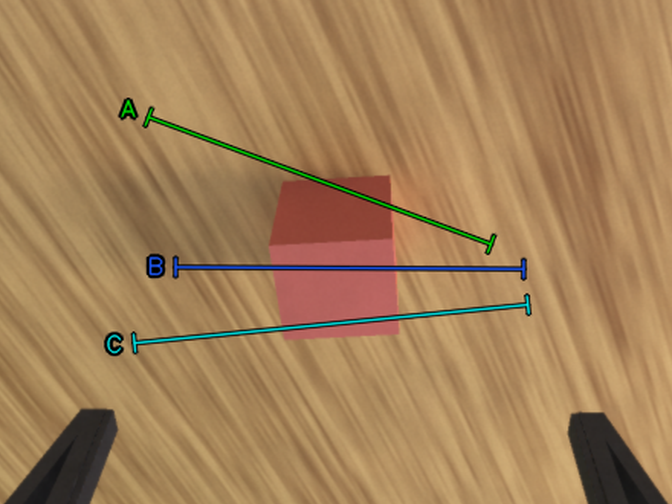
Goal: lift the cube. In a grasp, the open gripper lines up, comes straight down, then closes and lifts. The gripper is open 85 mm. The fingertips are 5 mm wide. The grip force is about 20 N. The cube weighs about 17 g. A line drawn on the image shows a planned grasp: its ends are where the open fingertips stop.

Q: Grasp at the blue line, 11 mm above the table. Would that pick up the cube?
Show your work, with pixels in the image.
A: Open fingertips: (175, 267) and (523, 269)
Way in: clear.
The fingers overlap it by 15 mm from their tips.
Width at the pads: 27 mm
Once gripped, the pads press on it about 5° from head-on.
Weight: about 17 g
Center of mass: (338, 255), 5 mm horizontally from the middle of where it's gripped
The pads can hold that.
Answer: Yes
